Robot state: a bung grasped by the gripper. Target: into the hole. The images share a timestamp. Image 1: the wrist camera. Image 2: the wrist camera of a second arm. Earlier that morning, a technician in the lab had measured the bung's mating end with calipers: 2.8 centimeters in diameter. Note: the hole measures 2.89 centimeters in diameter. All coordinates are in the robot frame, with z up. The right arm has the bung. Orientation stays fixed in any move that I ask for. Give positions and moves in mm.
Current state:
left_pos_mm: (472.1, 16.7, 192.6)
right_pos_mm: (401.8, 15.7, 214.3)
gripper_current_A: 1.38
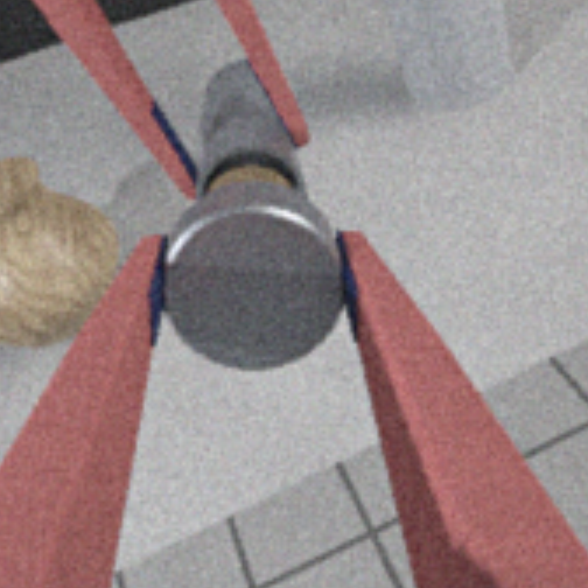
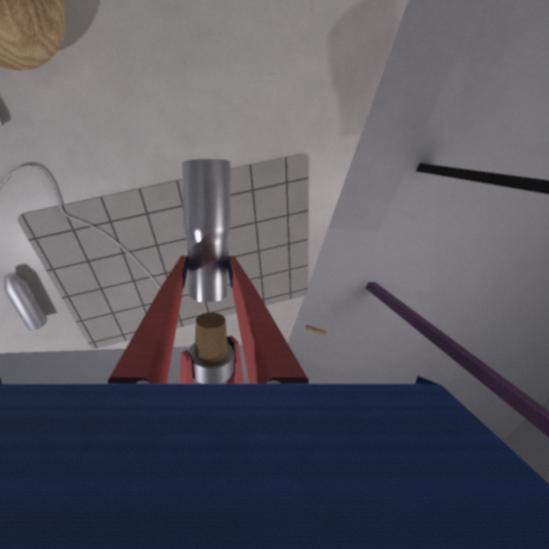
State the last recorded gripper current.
1.38 A

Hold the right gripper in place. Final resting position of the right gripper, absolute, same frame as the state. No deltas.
(401.8, 15.7, 214.3)
